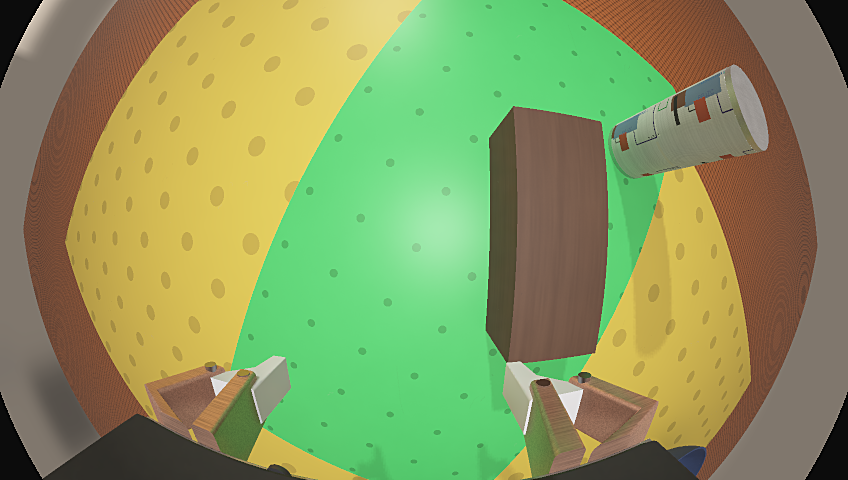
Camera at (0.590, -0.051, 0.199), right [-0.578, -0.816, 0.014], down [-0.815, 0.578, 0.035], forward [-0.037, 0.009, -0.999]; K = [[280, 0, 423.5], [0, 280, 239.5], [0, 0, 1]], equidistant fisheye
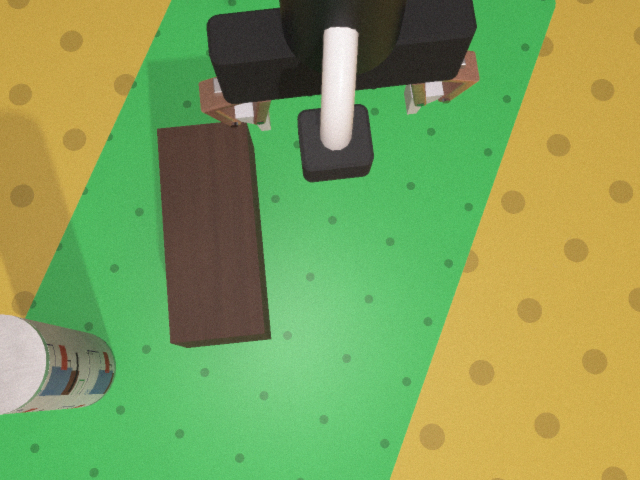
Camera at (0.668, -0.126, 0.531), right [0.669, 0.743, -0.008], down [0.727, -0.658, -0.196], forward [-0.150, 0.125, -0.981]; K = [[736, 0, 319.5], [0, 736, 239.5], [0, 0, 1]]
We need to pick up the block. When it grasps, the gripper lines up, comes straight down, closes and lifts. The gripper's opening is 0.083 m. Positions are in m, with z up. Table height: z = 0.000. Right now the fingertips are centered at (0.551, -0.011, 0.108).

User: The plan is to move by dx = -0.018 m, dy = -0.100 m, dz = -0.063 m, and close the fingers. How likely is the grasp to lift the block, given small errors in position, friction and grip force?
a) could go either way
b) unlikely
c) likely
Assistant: c

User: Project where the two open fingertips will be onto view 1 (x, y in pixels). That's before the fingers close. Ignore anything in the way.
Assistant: (491, 252) and (609, 251)

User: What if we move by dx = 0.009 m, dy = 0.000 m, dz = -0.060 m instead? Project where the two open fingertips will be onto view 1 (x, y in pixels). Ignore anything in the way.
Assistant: (322, 313) and (466, 316)

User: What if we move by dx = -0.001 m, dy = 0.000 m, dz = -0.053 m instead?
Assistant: (329, 331) and (478, 333)

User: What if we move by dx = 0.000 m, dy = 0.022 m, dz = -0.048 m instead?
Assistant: (298, 350) and (444, 357)

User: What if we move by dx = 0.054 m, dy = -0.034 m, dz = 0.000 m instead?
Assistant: (268, 207) and (504, 204)

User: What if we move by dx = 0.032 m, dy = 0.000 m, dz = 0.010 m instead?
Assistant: (225, 313) and (462, 326)

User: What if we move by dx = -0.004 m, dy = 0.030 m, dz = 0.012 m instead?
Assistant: (241, 418) and (447, 443)

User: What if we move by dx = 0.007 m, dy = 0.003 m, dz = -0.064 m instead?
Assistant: (323, 315) and (463, 318)
